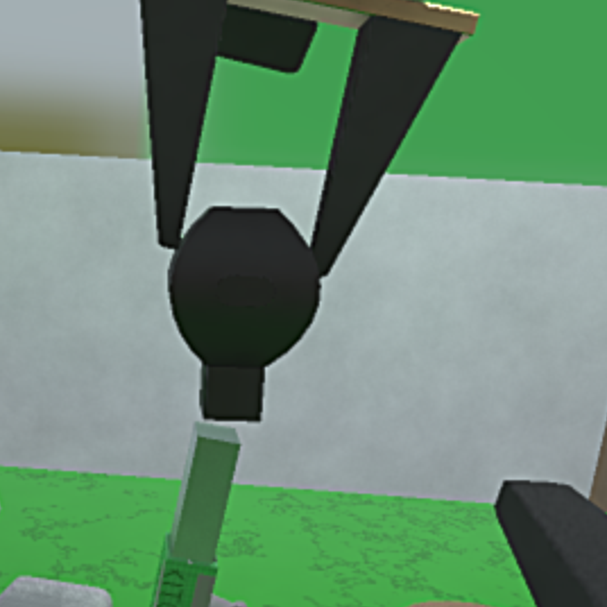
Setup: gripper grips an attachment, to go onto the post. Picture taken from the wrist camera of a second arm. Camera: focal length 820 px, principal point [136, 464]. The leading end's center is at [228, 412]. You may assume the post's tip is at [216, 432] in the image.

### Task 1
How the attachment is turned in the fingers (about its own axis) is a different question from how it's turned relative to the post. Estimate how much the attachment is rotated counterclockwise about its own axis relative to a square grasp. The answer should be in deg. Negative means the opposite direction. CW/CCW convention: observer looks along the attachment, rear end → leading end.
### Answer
0.0
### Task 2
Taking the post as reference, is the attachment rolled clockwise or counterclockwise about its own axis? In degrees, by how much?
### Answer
0.0 deg
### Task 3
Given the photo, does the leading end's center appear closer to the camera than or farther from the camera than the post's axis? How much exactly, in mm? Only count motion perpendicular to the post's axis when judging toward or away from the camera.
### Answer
Hard to tell from this view: probably between 15 mm closer and 0 mm. A closer look or another angle would help.
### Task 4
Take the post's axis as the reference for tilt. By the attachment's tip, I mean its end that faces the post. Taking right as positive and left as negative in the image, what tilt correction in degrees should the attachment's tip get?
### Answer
-8.7°
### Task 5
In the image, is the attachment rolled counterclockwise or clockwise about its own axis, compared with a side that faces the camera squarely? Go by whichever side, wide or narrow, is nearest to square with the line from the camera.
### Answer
counterclockwise
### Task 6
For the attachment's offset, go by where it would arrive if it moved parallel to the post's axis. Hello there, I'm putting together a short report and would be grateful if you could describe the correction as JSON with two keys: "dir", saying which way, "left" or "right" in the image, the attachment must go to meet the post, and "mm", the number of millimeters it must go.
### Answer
{"dir": "left", "mm": 3}
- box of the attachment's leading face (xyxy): [198, 403, 261, 422]
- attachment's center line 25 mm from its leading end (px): [233, 339]
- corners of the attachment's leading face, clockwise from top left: [198, 403], [252, 405], [261, 422], [203, 420]
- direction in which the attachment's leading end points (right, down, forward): [-0.03, 0.96, 0.28]
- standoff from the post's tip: 9 mm
